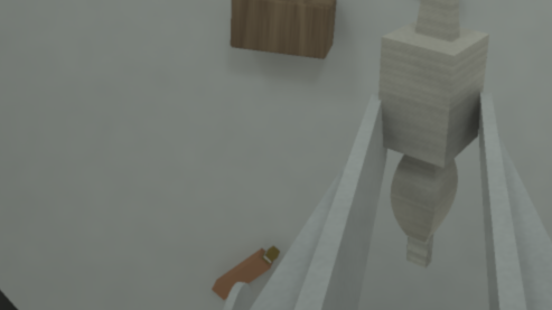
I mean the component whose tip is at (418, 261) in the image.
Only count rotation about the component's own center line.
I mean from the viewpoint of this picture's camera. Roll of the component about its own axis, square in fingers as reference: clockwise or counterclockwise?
clockwise
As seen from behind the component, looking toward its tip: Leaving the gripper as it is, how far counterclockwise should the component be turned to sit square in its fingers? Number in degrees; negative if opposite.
27
